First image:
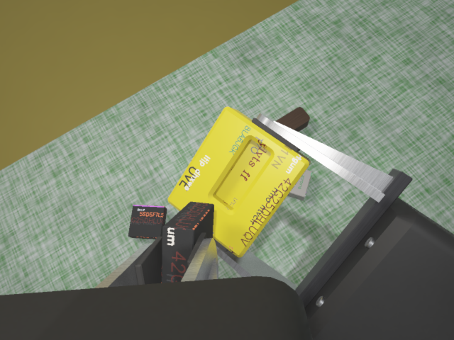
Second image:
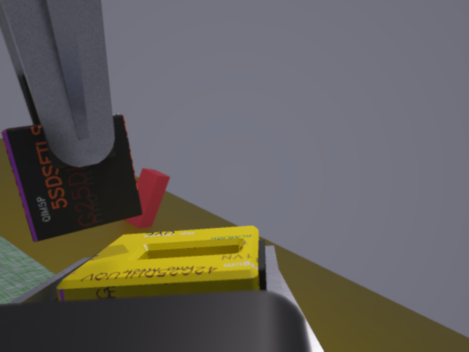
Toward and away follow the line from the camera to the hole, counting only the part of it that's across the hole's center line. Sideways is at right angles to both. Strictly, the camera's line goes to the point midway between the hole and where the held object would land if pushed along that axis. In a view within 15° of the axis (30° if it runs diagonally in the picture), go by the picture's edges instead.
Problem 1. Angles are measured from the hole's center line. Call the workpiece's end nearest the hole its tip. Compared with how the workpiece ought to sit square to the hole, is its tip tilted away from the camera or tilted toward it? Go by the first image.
Away from the camera

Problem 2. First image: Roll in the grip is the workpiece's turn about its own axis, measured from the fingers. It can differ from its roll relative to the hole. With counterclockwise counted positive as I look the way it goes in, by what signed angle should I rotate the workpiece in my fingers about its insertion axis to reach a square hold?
10°

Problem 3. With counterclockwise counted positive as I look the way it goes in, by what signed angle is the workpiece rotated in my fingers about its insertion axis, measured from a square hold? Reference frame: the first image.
-10°

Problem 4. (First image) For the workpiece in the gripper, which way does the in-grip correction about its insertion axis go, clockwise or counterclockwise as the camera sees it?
counterclockwise

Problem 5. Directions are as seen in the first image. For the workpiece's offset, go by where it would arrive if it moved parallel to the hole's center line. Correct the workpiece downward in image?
No

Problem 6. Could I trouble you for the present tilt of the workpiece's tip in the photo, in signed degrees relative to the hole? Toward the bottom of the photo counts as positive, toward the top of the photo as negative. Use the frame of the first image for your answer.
-8°

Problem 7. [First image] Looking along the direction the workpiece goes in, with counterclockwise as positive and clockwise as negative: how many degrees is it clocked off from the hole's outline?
29°

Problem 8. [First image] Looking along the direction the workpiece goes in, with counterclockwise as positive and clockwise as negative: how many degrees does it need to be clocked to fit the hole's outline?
-29°

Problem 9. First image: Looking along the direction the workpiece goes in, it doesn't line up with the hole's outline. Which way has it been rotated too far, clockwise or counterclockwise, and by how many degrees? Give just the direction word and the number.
counterclockwise 29

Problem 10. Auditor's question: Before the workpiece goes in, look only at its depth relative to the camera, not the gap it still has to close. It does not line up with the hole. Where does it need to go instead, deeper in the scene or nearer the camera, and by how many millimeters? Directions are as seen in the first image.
Nearer the camera, 28.3 mm

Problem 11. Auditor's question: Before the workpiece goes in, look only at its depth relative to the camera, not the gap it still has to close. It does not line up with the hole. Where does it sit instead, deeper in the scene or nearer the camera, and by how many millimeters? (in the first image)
Deeper in the scene, 28.3 mm

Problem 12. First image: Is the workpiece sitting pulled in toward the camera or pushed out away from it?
Pushed out away from the camera, 28.3 mm.
